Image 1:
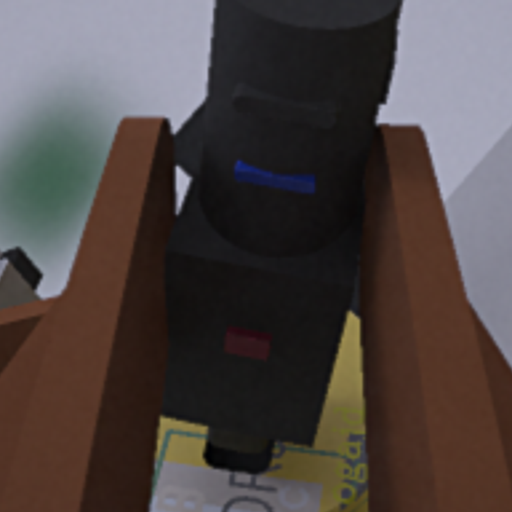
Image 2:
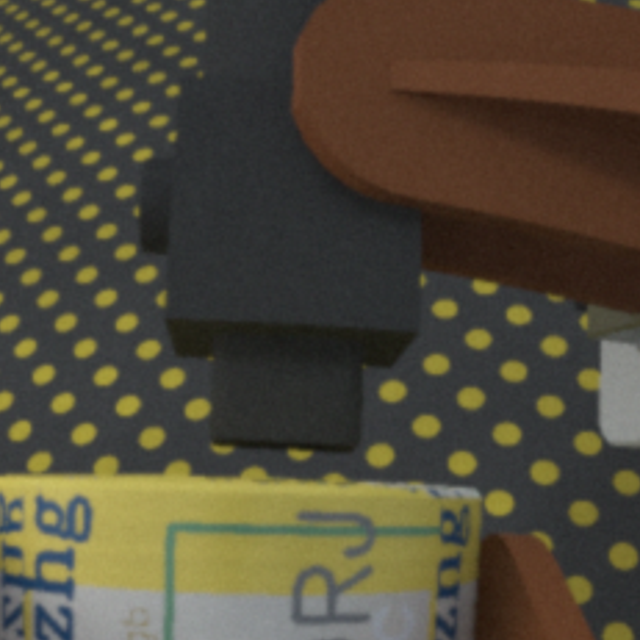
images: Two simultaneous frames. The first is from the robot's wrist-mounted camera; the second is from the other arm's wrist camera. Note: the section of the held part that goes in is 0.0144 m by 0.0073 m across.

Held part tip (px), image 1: [244, 405]
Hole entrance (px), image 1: [244, 422]
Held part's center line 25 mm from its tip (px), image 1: [267, 261]
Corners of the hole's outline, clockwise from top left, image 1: [223, 371], [286, 380], [268, 476], [199, 466]
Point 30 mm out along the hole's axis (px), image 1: [246, 242]
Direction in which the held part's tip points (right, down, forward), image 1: [-0.11, 0.75, 0.65]
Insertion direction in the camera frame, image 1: [-0.02, 0.77, 0.63]
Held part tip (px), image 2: [284, 446]
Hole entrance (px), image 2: [282, 480]
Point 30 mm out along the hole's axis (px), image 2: [290, 180]
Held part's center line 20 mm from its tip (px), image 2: [291, 249]
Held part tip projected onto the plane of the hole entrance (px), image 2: [283, 480]
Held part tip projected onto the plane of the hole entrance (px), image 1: [244, 422]
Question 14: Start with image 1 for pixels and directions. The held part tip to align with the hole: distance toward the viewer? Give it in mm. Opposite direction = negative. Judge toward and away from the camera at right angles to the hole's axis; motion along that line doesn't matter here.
0
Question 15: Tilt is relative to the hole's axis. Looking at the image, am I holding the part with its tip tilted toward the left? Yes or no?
Yes
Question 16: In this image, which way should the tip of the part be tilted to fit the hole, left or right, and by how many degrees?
Right, 5 degrees
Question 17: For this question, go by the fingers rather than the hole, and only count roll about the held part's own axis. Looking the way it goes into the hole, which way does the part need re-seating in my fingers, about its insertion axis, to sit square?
Counterclockwise
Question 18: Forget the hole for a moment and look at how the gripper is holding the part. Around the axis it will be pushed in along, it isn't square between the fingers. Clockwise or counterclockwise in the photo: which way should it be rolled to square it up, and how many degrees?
counterclockwise, 8 degrees
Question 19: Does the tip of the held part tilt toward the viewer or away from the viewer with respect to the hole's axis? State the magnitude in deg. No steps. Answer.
2° away
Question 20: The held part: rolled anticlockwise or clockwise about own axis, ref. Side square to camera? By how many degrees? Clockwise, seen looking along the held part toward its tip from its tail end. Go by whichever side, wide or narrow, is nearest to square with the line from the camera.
3° clockwise
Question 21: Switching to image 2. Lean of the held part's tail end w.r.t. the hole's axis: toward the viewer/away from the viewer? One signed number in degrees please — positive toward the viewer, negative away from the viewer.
-5
